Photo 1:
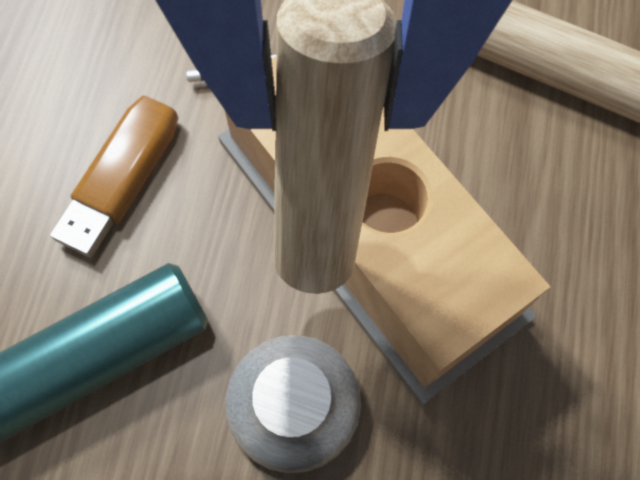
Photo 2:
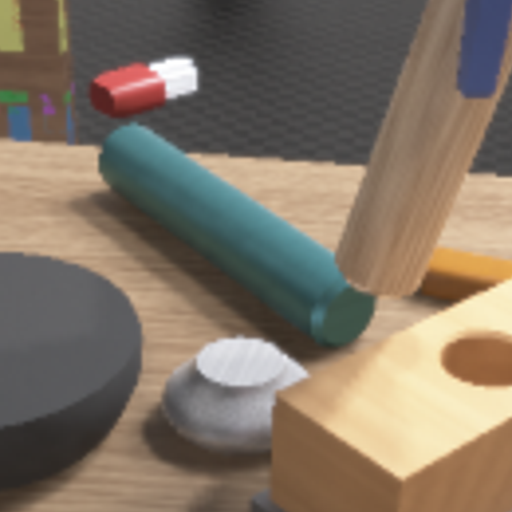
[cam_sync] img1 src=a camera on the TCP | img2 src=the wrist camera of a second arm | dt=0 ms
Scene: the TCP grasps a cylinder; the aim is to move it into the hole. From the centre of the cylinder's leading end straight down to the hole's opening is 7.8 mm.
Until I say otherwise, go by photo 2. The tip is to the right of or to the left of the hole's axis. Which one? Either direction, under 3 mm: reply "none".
left

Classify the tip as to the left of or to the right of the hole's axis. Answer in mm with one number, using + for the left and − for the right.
24.1

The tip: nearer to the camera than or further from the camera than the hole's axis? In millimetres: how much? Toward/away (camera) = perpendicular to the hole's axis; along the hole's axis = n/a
further, 12.9 mm

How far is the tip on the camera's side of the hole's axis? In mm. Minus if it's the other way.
-12.9
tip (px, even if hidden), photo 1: (314, 263)
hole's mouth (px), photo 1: (389, 195)
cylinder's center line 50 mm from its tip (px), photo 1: (329, 102)
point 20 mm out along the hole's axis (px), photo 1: (398, 158)
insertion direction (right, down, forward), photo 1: [0.00, 0.35, 0.94]
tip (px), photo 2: (373, 277)
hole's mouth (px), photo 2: (487, 357)
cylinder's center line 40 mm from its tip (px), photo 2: (445, 97)
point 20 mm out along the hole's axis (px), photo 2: (501, 267)
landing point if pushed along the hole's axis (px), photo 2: (370, 311)
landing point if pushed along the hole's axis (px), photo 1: (314, 274)
